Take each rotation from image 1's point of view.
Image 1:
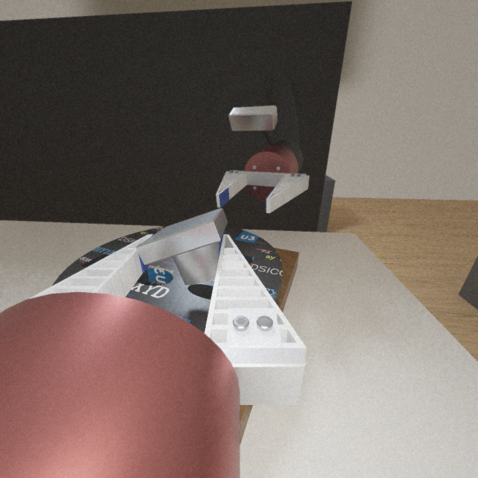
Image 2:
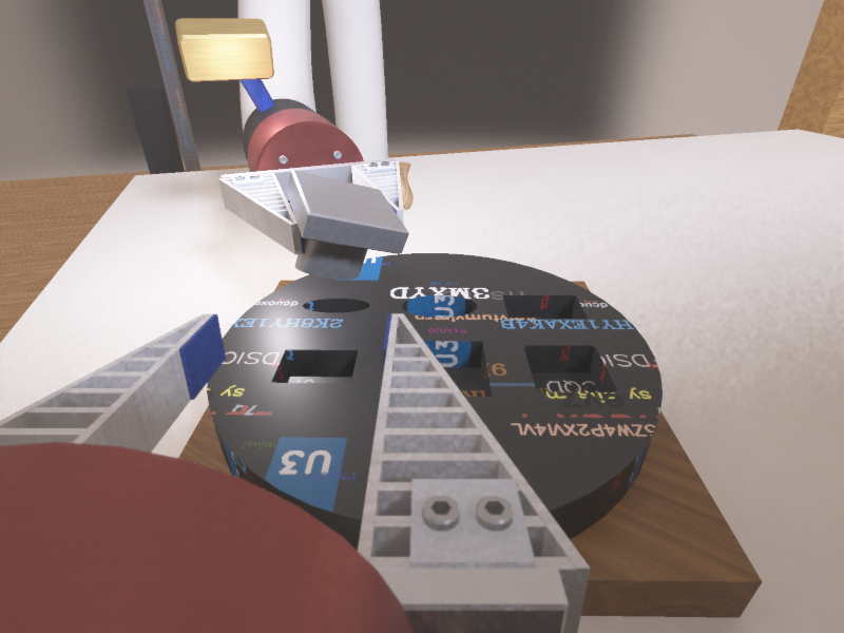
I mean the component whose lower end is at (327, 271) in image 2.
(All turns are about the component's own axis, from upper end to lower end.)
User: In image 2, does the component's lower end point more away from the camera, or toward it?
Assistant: Away
